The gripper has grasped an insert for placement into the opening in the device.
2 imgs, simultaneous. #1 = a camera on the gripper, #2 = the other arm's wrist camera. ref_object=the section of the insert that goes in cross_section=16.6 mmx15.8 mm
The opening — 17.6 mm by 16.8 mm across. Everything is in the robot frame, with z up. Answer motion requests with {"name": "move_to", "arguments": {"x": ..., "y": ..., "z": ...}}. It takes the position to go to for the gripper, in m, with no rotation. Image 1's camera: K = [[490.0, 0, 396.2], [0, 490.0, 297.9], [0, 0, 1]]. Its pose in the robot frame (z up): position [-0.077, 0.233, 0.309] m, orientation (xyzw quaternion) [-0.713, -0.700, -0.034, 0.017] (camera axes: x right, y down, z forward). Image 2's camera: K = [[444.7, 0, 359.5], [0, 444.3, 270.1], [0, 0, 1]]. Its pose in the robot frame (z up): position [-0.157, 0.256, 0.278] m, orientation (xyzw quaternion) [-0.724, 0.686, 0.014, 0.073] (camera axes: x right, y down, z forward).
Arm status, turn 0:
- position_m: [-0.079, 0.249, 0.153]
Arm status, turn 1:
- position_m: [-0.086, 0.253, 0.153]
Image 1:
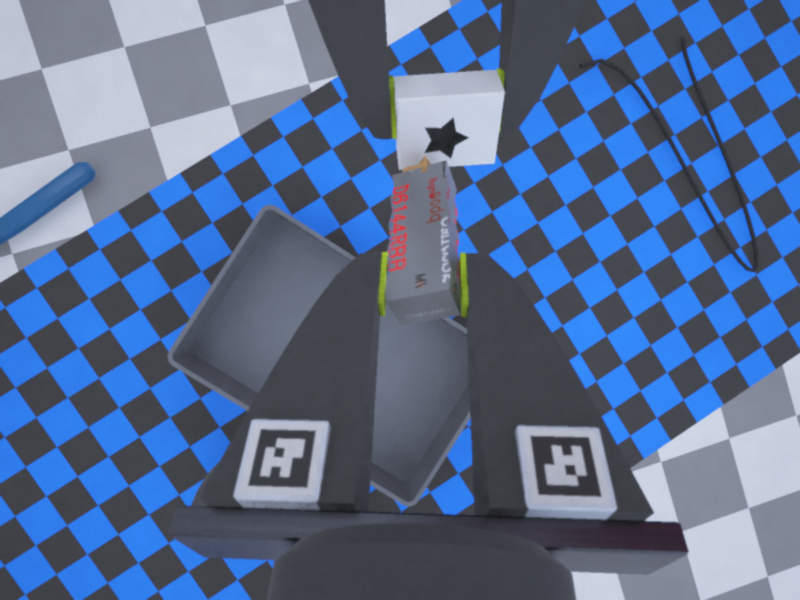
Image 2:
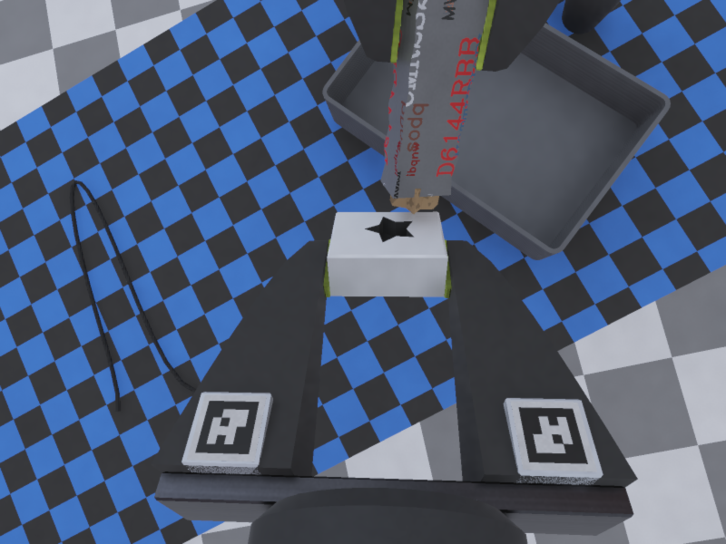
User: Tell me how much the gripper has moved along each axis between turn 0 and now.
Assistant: [-0.007, 0.004, 0.000]

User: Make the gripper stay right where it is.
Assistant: {"name": "move_to", "arguments": {"x": -0.086, "y": 0.253, "z": 0.153}}

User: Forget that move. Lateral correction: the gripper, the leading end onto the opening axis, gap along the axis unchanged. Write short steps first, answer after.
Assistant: Now at [-0.086, 0.253, 0.153]
Move by [-0.008, 0.007, 0.009]
x: -0.086 - 0.008 = -0.094
y: 0.253 + 0.007 = 0.260
z: 0.153 + 0.009 = 0.162
Answer: {"name": "move_to", "arguments": {"x": -0.094, "y": 0.260, "z": 0.162}}
